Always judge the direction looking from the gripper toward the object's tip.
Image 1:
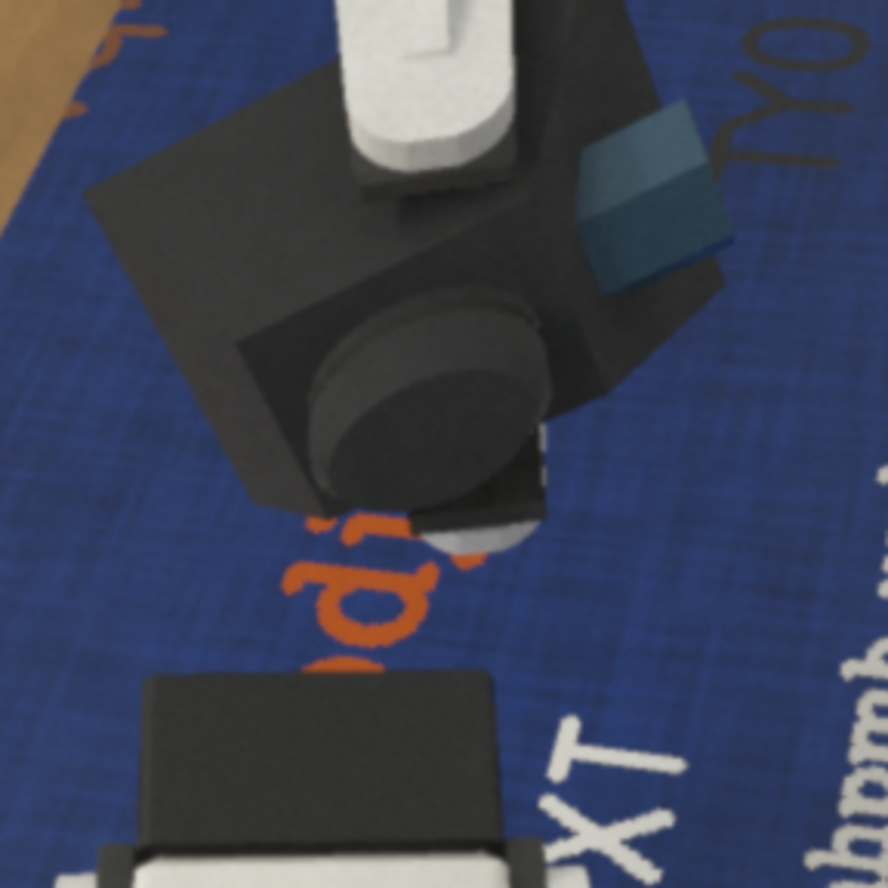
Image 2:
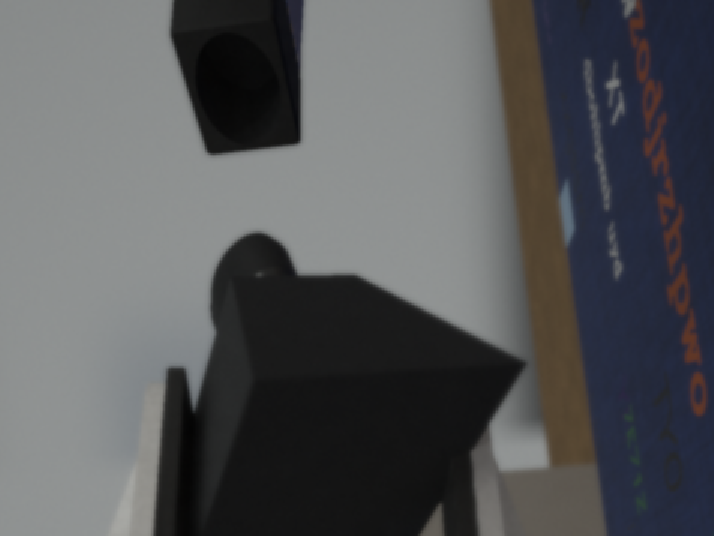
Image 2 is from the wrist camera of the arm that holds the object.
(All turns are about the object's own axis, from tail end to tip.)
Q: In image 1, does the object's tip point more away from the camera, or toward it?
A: Toward
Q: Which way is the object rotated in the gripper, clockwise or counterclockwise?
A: Clockwise
